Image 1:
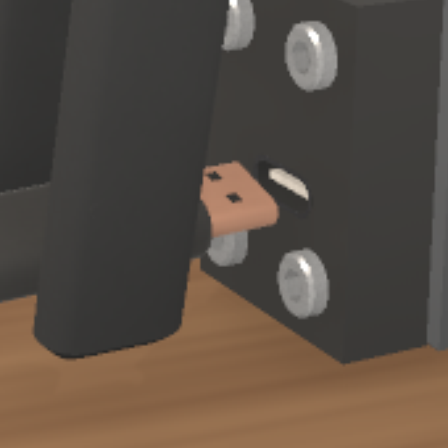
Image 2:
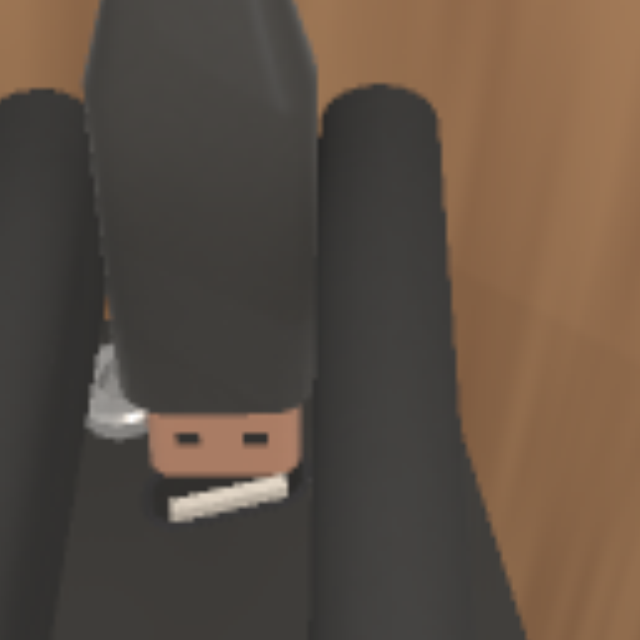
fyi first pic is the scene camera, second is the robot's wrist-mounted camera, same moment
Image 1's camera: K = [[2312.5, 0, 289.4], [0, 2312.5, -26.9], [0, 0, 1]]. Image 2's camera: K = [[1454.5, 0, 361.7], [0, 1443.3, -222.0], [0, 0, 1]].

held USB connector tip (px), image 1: x=256, y=192
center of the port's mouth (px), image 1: x=282, y=186
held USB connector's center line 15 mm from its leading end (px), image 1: x=99, y=225
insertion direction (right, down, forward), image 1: [0.85, -0.10, 0.52]
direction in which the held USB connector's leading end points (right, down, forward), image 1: [0.87, -0.14, 0.48]
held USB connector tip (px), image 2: x=225, y=456
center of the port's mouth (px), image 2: x=227, y=485
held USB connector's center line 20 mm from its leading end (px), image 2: x=208, y=202
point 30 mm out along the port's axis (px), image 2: x=186, y=113
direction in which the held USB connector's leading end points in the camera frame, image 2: [-0.01, 0.86, 0.50]
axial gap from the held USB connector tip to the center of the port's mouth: 0.0025 m
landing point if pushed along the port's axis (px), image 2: x=228, y=482
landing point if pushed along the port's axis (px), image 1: x=281, y=187
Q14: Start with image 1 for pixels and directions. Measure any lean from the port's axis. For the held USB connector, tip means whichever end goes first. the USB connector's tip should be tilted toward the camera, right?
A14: no
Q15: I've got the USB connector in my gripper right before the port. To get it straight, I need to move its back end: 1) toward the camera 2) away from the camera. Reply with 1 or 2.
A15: 1
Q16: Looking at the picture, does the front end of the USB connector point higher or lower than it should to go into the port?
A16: higher
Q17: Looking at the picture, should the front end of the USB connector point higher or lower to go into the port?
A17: lower
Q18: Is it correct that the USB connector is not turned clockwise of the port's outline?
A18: No
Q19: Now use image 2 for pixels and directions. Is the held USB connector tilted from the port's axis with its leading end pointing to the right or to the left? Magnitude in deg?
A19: 2° left
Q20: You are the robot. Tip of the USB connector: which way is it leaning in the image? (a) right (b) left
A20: b
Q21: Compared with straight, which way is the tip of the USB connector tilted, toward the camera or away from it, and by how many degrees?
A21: Toward the camera, 3°
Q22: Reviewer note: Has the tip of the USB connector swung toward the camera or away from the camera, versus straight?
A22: The tip has swung 3° toward the camera.
